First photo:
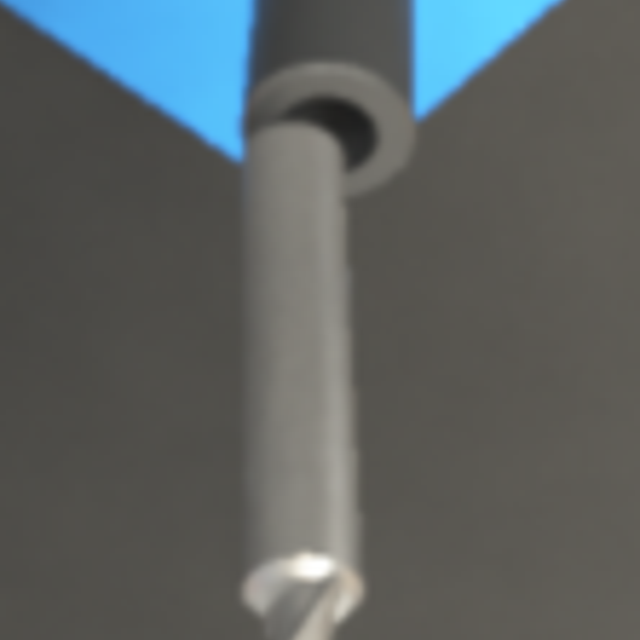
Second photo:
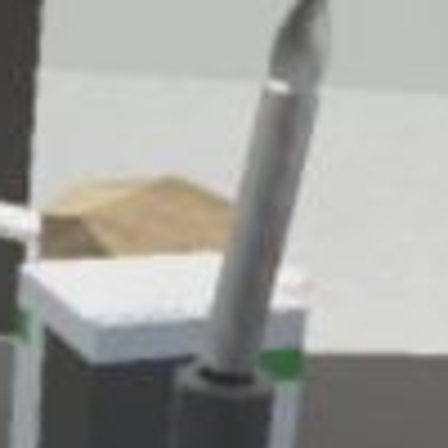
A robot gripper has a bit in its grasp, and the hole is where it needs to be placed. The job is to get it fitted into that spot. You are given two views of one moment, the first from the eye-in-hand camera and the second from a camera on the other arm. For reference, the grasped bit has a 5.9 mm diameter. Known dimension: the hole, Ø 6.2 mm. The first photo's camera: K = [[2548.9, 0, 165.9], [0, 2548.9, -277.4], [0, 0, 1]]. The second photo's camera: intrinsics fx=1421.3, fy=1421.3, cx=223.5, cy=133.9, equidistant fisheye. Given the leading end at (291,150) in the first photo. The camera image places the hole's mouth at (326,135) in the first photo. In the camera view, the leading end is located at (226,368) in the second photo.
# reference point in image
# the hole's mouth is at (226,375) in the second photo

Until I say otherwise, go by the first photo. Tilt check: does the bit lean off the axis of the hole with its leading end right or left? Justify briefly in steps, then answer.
Leading end at (291,150)
20 mm back along its center line: (299,440)
If it were straight, that would be at (273,407)
The difference has a component of 27.3 px right
At about 19.28 px/mm, that's 27.3 / 19.28 = 1.4 mm
Its back end leans asin(1.4 / 20) = 4° that way, so its leading end points left
Answer: left

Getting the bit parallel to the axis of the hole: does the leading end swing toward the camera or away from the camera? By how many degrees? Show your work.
Leading end at (291,150)
20 mm back along its center line: (299,440)
If it were straight, that would be at (273,407)
The difference has a component of 34.0 px away from the camera
At about 13.61 px/mm, that's 34.0 / 13.61 = 2.5 mm
Its back end leans asin(2.5 / 20) = 7° that way, so its leading end points toward the camera
Answer: away, 7 degrees
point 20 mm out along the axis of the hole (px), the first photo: (313,389)
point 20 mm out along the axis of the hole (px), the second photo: (245,186)
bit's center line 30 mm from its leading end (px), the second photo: (294,79)
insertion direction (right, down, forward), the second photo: [-0.09, 0.98, 0.19]
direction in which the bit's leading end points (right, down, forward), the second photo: [-0.22, 0.97, 0.13]
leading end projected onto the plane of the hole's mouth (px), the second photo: (224,382)
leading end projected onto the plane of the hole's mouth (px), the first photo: (292,133)
